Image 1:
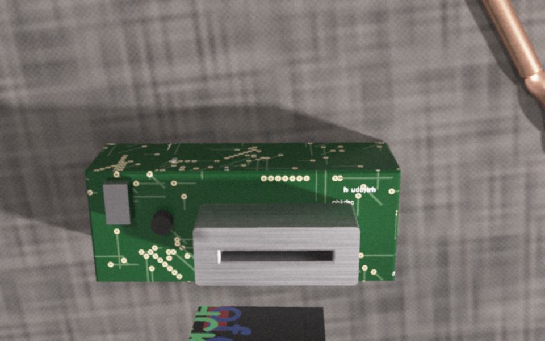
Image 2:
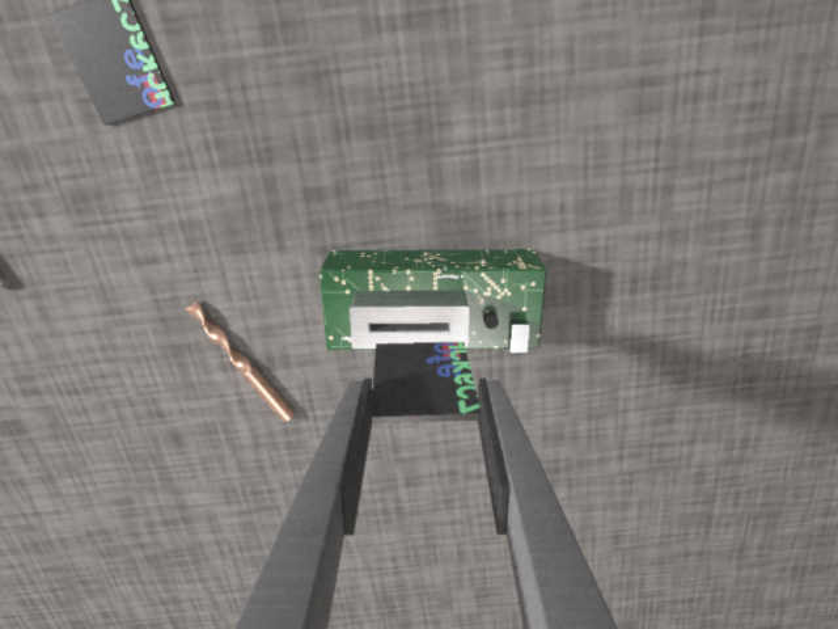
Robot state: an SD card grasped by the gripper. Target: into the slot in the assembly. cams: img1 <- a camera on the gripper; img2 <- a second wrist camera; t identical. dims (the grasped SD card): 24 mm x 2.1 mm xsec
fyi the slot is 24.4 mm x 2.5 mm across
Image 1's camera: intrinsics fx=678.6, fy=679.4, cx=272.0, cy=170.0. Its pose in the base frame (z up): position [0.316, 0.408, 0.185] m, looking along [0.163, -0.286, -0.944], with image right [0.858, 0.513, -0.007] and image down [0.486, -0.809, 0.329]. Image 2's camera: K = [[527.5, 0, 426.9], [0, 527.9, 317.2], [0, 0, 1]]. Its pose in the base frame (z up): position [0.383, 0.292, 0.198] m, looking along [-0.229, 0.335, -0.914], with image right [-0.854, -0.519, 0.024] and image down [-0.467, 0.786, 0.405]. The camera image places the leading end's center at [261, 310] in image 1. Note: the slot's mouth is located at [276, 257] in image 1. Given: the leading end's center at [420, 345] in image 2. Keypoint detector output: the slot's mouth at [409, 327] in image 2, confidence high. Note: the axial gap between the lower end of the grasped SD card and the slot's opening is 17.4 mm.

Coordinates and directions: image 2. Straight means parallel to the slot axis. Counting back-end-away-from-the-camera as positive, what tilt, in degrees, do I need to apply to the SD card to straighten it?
-3 degrees
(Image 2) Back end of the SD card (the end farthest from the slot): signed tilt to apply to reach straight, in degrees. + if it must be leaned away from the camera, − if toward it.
-3°
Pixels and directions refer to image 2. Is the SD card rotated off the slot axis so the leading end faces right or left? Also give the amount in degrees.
Left, 2 degrees
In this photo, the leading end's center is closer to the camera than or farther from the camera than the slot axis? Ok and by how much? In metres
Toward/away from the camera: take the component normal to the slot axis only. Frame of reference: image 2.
Closer, 0.003 m
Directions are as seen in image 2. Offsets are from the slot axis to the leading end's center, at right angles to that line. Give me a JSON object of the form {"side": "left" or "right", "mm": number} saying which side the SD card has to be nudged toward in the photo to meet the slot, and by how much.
{"side": "left", "mm": 3}
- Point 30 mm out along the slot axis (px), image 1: [276, 334]
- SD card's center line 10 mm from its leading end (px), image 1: [257, 337]
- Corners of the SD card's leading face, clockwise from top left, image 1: [199, 305], [323, 306], [323, 316], [199, 315]
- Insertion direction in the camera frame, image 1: [0.01, -0.33, 0.94]
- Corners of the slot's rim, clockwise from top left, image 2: [369, 324], [449, 323], [449, 331], [369, 332]
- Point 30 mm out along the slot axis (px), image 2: [408, 378]
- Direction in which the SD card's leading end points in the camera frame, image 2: [-0.05, -0.46, 0.89]
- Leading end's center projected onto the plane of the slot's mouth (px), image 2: [419, 319]
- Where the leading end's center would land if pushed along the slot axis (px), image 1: [262, 269]
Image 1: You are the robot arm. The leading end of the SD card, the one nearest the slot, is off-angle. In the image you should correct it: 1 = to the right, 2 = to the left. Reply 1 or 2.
2
